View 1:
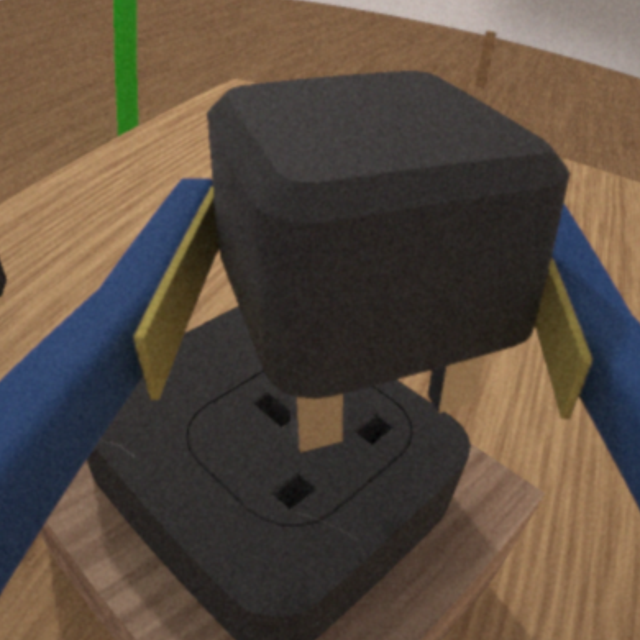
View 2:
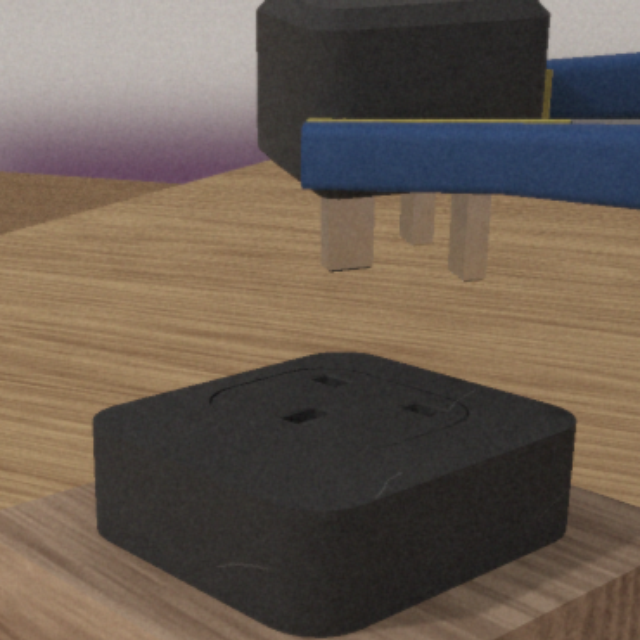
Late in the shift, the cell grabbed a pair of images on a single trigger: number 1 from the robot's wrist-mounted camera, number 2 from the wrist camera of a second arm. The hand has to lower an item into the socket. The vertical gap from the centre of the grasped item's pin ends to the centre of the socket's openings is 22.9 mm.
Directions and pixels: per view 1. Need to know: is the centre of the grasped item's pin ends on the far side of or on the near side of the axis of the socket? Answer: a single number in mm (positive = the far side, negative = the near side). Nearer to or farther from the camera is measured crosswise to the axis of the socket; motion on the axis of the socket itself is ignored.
-7.2
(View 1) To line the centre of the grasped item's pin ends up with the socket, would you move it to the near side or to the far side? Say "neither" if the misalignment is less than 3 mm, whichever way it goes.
Far side
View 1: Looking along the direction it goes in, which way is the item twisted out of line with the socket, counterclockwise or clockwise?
It's twisted 26.6° clockwise out of line.
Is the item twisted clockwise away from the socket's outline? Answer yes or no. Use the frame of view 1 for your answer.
Yes
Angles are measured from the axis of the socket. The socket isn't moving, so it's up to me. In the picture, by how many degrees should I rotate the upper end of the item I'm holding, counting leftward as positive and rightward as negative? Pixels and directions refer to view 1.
-5.1°
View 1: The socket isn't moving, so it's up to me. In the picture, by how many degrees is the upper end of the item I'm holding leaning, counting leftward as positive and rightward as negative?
5.1°
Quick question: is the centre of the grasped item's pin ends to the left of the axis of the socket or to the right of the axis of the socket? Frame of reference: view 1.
Right
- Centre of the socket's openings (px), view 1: (301, 430)
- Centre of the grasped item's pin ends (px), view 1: (362, 378)
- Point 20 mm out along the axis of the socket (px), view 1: (308, 354)
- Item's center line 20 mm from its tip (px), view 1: (367, 275)
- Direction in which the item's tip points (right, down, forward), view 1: [-0.03, 0.82, 0.58]
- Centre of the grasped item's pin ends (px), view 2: (388, 263)
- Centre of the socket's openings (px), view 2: (337, 405)
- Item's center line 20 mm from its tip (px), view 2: (392, 146)
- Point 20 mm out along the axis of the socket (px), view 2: (340, 291)
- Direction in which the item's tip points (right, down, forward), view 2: [0.03, 0.91, 0.42]
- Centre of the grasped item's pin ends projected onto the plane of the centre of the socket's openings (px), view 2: (383, 390)
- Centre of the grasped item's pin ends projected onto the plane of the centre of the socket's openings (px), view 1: (346, 465)
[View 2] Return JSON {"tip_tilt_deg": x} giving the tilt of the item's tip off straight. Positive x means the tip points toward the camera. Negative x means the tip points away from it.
{"tip_tilt_deg": -5.1}
